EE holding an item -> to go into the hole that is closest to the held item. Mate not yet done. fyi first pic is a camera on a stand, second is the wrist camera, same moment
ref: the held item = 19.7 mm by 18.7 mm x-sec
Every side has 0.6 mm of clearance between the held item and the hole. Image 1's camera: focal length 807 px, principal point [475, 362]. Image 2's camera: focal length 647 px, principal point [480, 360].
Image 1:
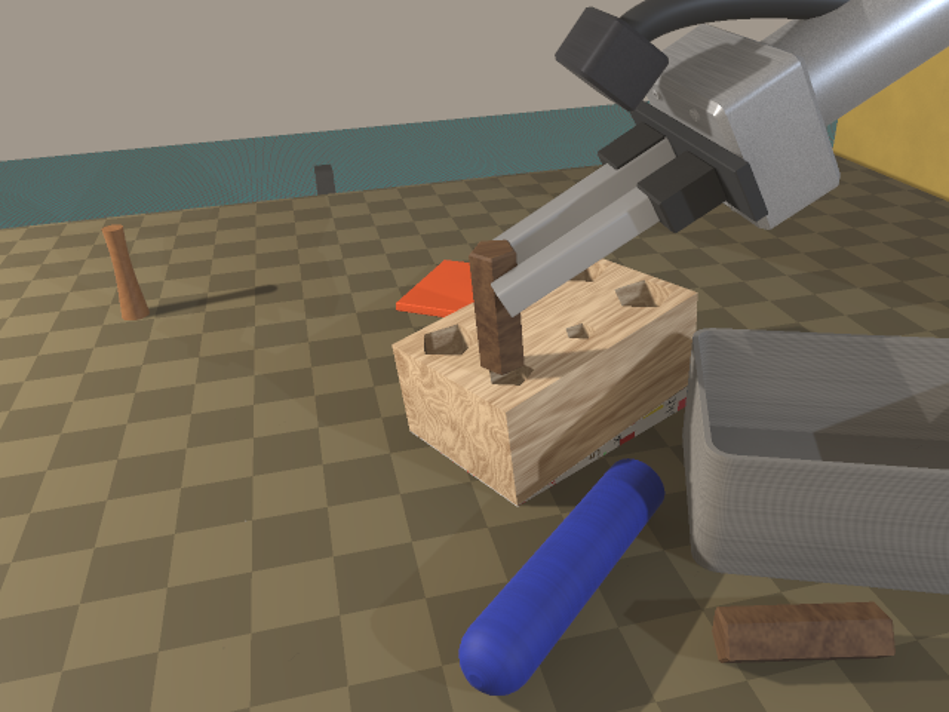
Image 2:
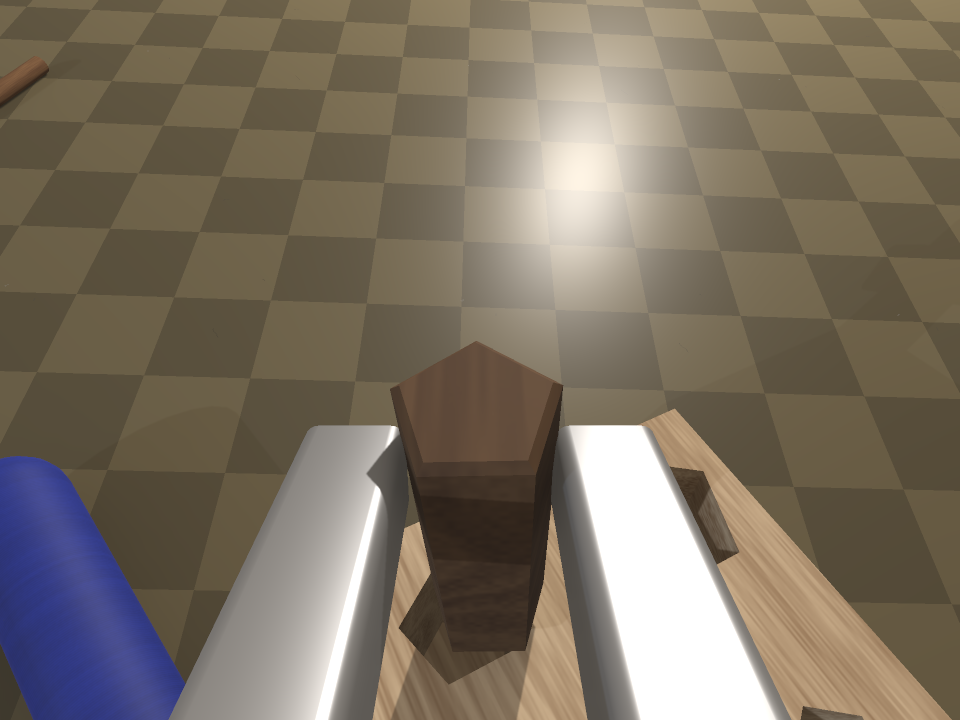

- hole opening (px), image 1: [509, 373]
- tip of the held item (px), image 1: [503, 363]
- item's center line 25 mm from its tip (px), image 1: [498, 316]
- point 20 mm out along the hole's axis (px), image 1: [505, 335]
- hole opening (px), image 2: [460, 618]
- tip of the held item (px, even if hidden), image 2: [488, 603]
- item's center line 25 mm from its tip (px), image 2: [484, 540]
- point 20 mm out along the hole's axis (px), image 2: [457, 569]
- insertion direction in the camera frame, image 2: [0.00, 0.67, 0.74]
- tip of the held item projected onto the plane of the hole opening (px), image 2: [488, 609]
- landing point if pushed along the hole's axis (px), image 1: [503, 368]

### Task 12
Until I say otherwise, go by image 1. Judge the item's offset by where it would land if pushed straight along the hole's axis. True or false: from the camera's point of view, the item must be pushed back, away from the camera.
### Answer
False

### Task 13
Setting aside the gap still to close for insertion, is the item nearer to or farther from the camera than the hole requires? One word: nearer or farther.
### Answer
farther

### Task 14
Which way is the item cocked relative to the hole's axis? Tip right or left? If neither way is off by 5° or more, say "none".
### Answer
none

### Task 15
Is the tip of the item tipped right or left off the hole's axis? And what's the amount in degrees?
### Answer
1.4° left

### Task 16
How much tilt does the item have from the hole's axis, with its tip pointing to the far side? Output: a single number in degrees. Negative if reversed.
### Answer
1.5

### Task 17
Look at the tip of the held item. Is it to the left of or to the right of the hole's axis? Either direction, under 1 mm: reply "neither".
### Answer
left

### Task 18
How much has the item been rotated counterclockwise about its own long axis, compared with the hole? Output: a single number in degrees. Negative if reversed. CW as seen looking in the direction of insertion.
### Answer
-26.6

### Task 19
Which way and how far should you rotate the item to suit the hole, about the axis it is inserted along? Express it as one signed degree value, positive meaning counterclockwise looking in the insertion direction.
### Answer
+26.6°

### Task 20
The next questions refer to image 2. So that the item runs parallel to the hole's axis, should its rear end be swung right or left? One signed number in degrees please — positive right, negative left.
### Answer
1.8

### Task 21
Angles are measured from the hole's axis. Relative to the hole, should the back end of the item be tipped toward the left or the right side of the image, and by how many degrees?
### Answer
Toward the right side, 1.8 degrees
